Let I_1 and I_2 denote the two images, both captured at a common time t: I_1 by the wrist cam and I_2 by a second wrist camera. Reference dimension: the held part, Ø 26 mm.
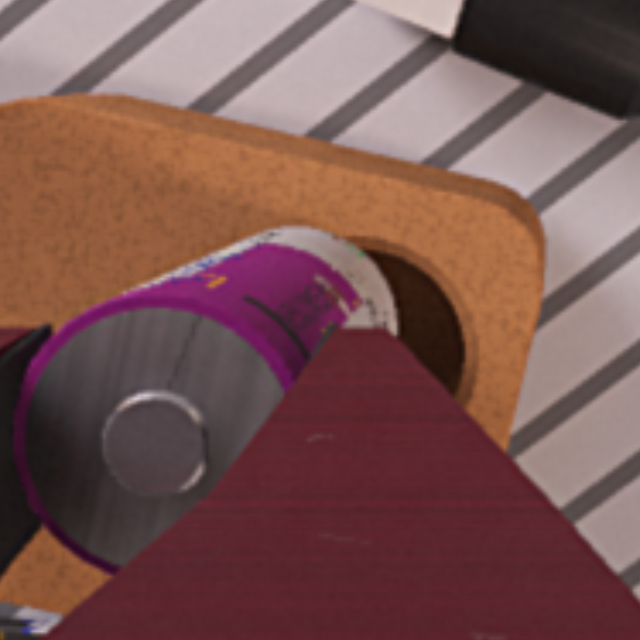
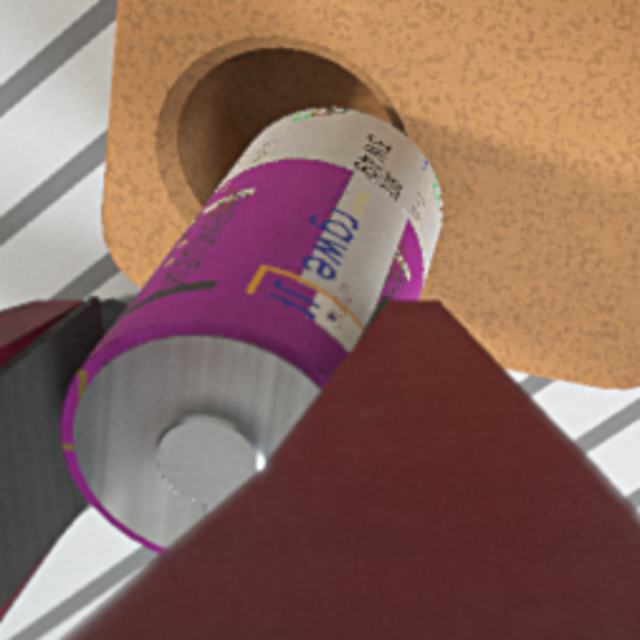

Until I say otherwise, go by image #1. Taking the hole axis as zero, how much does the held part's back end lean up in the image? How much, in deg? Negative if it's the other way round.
1.6
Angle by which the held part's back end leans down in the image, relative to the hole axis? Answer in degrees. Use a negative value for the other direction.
-1.6
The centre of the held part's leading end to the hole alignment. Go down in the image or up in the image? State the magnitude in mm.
Down, 5 mm
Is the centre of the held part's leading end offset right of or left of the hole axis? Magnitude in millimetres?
Left, 7 mm
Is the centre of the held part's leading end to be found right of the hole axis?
No
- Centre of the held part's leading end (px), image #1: (298, 324)
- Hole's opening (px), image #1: (358, 355)
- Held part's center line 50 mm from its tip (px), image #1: (159, 441)
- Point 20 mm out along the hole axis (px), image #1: (327, 399)
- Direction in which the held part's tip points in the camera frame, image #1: [0.01, -0.07, 1.00]
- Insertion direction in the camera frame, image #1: [0.00, -0.10, 0.99]
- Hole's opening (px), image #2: (284, 159)
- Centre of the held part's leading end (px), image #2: (340, 203)
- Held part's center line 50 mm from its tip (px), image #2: (212, 453)
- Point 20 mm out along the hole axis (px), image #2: (234, 225)
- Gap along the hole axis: 3 mm
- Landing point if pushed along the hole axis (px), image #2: (345, 194)
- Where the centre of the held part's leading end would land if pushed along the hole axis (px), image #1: (303, 320)
